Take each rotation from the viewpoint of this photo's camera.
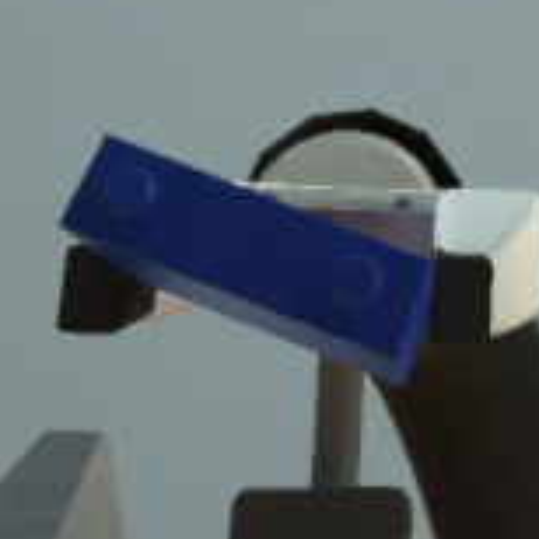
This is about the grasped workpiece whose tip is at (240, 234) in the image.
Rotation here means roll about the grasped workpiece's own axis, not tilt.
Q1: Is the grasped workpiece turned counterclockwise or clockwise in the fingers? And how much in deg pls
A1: Clockwise, 18.5 degrees
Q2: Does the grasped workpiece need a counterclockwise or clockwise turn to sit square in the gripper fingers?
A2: Counterclockwise
